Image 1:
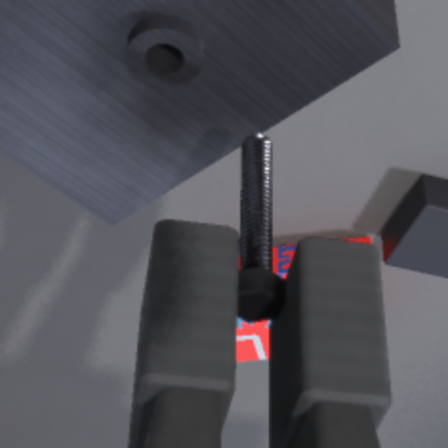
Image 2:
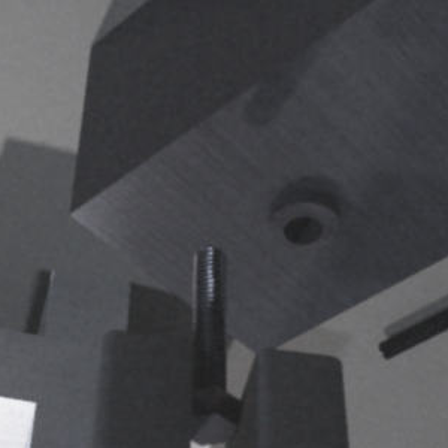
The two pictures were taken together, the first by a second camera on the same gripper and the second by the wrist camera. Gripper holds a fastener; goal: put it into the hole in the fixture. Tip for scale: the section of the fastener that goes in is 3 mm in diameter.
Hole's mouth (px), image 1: [164, 58]
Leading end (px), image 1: [256, 143]
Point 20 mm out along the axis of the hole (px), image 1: [149, 217]
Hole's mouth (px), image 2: [303, 231]
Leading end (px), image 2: [210, 256]
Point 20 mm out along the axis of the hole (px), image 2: [313, 396]
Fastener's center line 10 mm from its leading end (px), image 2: [209, 341]
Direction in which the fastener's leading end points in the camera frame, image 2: [0.01, -0.79, 0.62]
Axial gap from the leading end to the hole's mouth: 7 mm
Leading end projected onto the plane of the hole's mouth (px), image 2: [211, 199]
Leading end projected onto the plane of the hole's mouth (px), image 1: [257, 90]
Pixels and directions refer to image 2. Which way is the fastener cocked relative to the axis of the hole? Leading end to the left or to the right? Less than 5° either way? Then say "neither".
neither
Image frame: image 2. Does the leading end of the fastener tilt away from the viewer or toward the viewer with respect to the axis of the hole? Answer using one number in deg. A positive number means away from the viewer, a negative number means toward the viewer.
+0.1
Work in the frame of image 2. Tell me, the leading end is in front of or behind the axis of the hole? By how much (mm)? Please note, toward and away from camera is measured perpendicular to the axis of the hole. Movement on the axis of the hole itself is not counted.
5 mm in front
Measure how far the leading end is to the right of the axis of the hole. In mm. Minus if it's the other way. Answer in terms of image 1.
+9
